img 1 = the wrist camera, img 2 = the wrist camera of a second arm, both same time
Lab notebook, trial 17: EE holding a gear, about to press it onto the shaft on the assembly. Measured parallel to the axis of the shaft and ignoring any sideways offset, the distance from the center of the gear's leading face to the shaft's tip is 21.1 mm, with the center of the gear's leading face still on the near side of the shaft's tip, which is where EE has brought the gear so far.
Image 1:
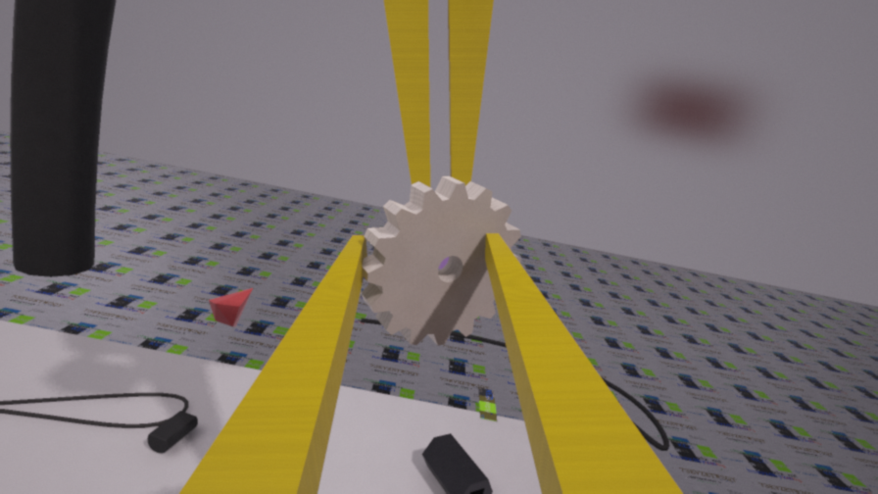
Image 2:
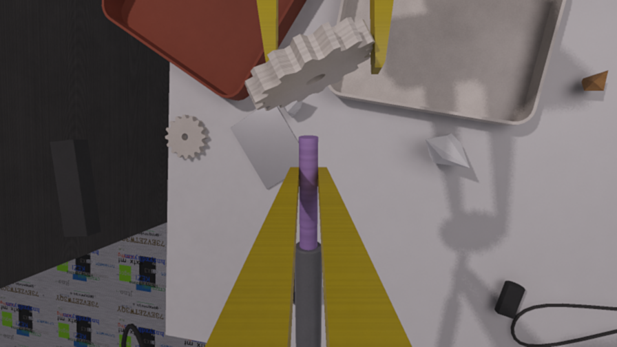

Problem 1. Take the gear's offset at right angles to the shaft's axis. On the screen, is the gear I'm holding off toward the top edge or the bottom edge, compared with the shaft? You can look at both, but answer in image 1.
top
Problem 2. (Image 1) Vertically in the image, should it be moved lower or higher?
Lower
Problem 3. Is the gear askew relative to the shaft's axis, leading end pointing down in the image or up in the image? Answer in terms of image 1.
up
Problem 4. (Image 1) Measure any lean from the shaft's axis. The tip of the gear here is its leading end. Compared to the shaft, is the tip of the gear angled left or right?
Left.
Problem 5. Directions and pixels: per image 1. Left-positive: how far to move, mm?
-2.5 mm
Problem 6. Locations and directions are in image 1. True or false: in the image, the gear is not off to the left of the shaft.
False
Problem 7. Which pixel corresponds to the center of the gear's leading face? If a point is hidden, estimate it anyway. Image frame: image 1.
(437, 258)
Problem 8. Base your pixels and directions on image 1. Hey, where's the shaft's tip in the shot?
(443, 258)
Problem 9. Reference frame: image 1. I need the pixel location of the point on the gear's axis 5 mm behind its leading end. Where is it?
(445, 265)
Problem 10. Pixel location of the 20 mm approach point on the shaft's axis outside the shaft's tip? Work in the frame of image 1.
(445, 266)
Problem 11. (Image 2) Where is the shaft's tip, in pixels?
(308, 137)
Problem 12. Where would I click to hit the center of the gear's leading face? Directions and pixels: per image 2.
(315, 79)
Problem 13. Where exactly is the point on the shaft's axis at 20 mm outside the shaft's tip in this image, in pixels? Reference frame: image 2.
(308, 82)
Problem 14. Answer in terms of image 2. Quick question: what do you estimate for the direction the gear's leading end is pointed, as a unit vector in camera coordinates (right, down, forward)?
[0.44, 0.90, 0.00]
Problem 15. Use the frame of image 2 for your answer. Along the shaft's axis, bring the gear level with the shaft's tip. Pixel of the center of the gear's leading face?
(315, 138)
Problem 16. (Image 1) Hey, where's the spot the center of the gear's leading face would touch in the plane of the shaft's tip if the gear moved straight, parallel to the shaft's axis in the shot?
(435, 250)
